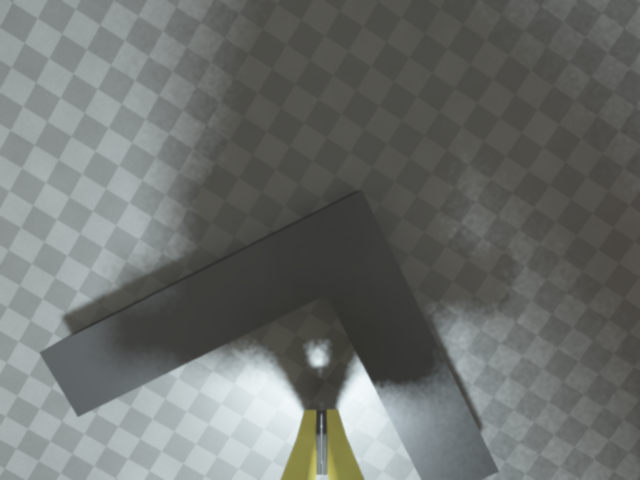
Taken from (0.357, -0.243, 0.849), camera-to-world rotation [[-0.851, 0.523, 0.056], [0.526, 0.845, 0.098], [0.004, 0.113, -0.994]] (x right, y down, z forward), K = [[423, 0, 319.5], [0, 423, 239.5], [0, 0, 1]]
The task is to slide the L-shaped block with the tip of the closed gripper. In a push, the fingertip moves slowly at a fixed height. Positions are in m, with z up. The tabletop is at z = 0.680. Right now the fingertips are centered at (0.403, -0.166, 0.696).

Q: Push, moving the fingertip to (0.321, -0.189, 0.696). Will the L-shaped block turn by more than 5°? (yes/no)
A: yes
